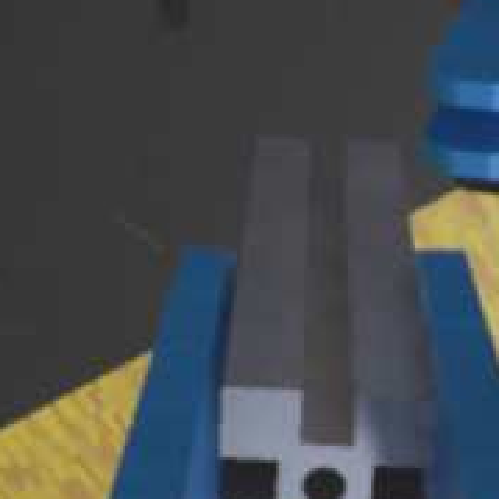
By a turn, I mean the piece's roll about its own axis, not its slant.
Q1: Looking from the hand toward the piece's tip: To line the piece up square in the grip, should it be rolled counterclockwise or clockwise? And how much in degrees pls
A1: Counterclockwise, 4 deg
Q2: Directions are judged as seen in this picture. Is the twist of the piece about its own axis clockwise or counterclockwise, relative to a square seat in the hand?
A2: Clockwise
